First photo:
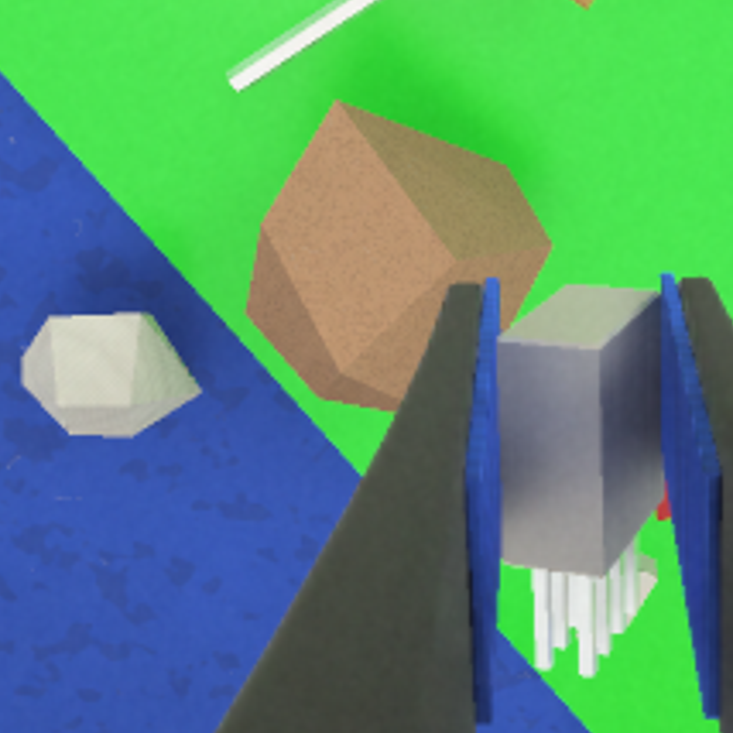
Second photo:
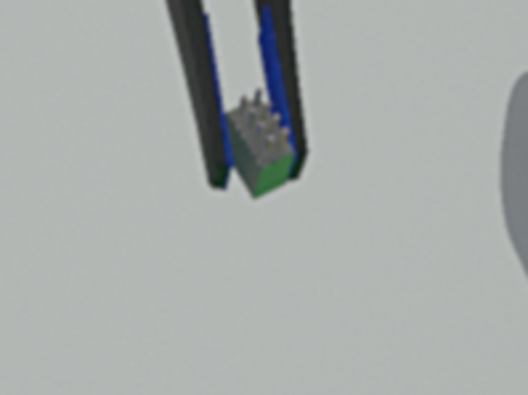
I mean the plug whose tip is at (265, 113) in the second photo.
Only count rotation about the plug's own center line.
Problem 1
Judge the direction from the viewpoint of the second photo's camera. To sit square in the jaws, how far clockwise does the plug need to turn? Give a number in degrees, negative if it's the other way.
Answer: 21

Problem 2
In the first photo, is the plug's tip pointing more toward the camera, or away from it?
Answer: Away
